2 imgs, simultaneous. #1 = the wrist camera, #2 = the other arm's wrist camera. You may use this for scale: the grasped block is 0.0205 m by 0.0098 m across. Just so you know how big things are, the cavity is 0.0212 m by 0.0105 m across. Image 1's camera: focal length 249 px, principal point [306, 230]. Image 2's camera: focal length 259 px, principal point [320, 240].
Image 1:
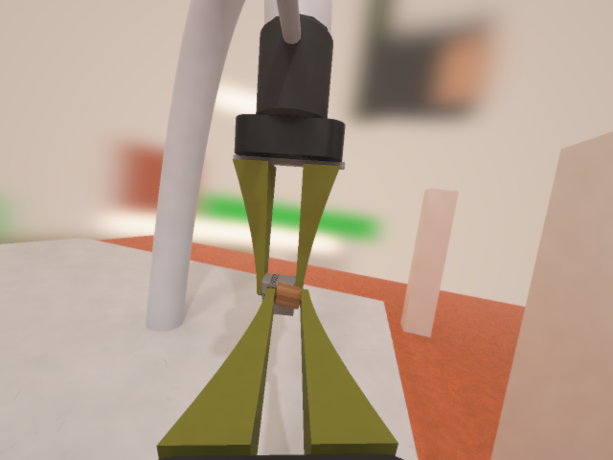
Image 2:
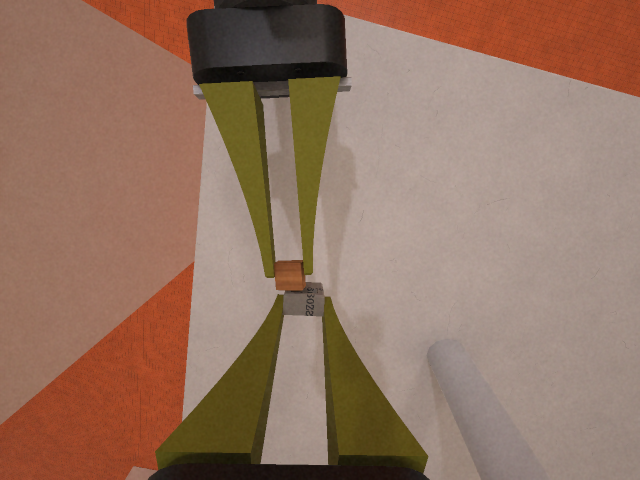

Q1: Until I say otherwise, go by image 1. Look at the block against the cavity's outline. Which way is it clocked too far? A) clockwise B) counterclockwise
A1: A

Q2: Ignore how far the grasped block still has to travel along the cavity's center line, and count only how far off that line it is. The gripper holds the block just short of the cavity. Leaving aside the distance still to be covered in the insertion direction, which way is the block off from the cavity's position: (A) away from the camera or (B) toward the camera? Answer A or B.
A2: B

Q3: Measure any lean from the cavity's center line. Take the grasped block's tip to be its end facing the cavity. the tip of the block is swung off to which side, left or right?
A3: left

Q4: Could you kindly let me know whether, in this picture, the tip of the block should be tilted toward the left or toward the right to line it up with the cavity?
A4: The tip should be tilted toward the right.

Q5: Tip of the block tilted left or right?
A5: Left

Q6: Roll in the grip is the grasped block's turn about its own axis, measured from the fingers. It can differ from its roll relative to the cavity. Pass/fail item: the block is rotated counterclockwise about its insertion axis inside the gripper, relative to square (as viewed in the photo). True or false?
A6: False

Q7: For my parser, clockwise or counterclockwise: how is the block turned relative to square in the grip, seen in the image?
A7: clockwise

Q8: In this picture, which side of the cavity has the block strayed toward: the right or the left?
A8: It has strayed toward the right.
